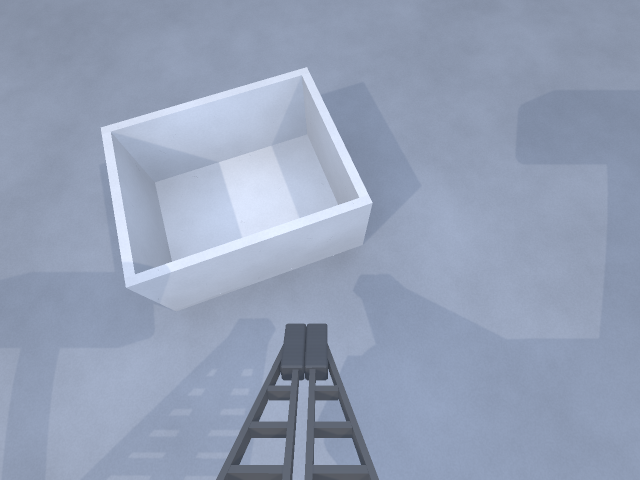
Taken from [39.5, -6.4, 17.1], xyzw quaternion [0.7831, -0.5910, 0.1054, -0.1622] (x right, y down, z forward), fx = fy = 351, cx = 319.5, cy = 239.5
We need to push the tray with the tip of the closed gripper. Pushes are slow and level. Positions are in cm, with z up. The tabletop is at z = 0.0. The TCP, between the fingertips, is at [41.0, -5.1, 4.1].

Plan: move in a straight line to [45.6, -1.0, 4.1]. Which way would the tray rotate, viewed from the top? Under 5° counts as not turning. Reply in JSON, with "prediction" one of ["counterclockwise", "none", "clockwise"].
{"prediction": "none"}

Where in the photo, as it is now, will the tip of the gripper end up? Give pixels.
[246, 195]

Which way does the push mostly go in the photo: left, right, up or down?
up
